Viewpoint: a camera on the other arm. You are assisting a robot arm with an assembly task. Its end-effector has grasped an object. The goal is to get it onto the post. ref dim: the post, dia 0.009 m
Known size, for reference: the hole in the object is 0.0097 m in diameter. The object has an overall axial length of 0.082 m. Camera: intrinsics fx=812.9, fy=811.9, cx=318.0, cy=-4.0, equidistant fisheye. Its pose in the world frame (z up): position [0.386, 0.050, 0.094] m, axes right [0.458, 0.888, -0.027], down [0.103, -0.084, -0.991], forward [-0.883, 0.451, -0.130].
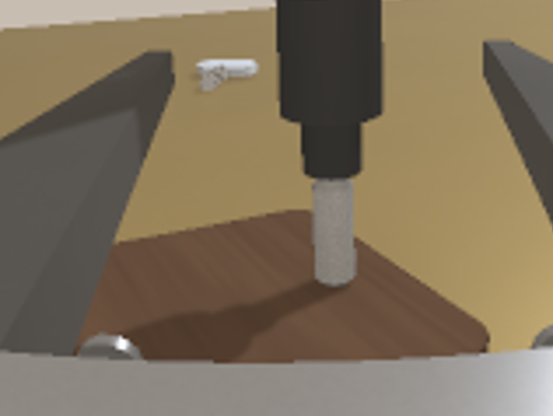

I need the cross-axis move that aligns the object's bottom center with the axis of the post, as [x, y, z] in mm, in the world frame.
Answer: [0.2, -0.1, 0.0]
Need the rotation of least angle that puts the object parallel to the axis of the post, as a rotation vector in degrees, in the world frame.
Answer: [0, 0, 0]
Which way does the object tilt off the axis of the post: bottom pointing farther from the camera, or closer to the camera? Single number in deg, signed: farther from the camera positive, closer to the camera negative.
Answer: 0
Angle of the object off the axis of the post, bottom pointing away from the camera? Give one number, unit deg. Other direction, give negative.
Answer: 0
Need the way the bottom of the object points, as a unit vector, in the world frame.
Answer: [0.00, 0.00, -1.00]
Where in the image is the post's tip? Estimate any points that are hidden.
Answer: (332, 176)
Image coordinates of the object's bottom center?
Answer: (332, 170)
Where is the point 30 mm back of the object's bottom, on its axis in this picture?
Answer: (329, 35)
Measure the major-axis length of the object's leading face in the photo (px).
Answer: 60 px
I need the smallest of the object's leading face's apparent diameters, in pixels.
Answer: 20 px
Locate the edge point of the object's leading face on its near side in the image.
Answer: (332, 181)
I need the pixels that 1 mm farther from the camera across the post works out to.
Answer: 1.6
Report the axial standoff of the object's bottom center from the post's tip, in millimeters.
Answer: 1 mm
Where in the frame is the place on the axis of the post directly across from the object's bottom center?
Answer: (332, 171)
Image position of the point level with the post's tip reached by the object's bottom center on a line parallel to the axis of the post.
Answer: (332, 176)
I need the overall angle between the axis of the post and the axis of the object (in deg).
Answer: 0°
